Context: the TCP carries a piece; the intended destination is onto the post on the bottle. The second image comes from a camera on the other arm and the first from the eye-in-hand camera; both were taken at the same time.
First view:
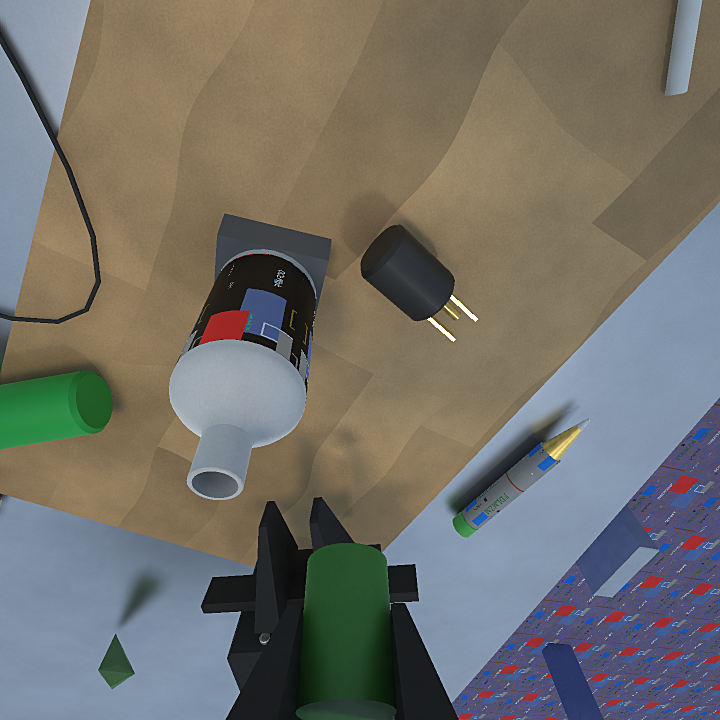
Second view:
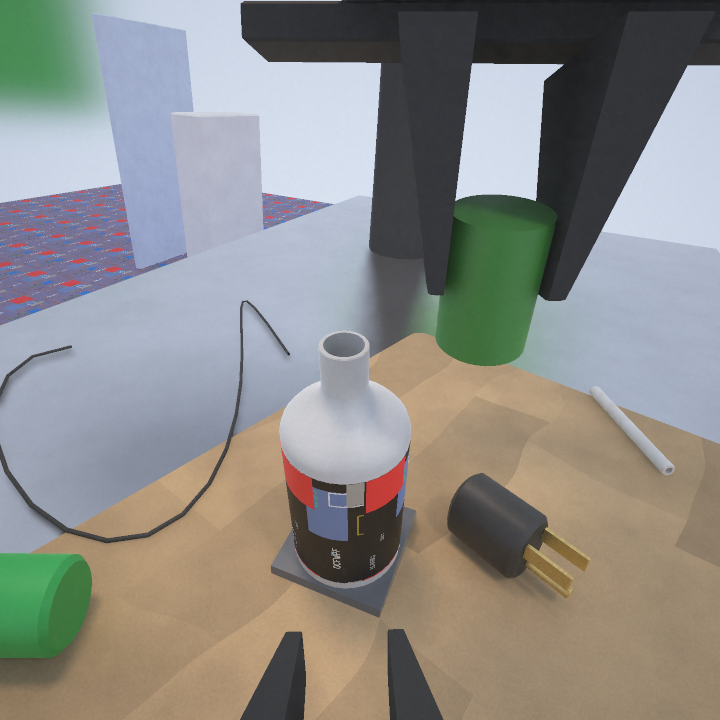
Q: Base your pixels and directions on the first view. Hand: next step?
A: Shift the piece 36.5 mm left and 7.7 mm to the near side. Then guide it straight on.
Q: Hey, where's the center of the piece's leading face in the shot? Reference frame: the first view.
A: [347, 562]
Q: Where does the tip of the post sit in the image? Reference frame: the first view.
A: [215, 485]
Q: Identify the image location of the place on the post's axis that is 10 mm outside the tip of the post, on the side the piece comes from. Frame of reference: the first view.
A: [205, 520]
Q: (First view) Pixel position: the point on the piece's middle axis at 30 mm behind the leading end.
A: [346, 707]
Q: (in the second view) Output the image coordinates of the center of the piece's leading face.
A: [479, 340]
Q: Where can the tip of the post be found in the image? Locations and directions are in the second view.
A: [344, 344]
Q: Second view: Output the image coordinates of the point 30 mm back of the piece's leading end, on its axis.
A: [501, 215]
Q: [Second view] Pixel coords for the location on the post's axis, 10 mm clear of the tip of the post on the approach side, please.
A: [343, 314]
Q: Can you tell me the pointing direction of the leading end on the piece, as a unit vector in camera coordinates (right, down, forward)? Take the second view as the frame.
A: [0.00, 0.80, 0.60]
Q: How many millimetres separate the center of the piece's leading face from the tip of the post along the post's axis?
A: 14.5 mm
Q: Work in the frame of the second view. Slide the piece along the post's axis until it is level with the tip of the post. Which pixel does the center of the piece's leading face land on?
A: [469, 386]
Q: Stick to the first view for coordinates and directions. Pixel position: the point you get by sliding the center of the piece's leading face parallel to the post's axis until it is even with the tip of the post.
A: [347, 511]
